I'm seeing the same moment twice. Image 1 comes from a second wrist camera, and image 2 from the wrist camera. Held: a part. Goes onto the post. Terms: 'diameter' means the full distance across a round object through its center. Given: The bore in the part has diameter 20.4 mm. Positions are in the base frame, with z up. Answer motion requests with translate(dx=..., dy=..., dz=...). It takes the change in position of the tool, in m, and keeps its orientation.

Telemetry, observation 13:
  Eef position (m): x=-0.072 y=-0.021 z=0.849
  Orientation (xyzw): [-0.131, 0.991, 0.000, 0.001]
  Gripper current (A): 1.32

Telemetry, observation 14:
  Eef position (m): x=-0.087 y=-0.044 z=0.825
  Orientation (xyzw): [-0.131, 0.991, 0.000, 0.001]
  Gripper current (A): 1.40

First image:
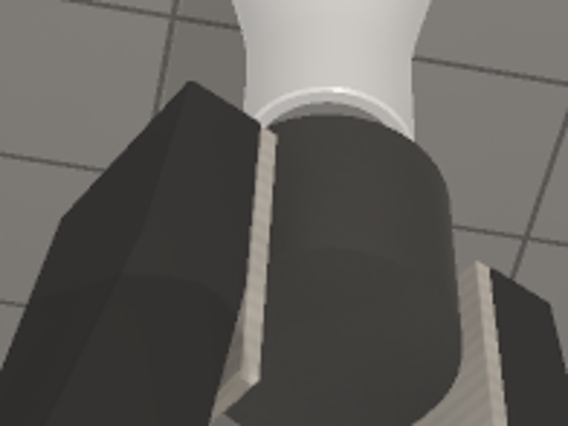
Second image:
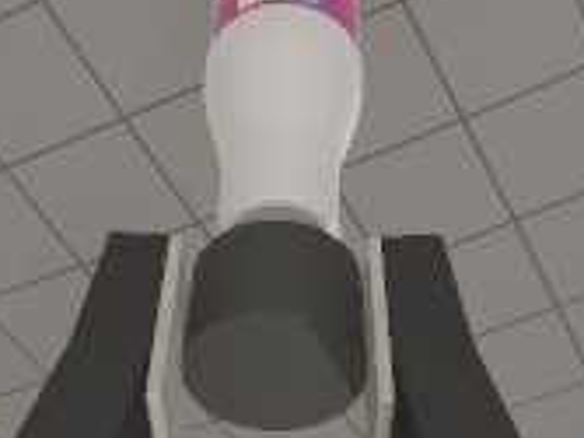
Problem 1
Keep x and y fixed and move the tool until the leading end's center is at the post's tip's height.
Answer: translate(dx=0.000, dy=0.000, dz=-0.008)
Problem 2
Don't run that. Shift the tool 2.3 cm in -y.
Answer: translate(dx=0.000, dy=-0.023, dz=0.000)
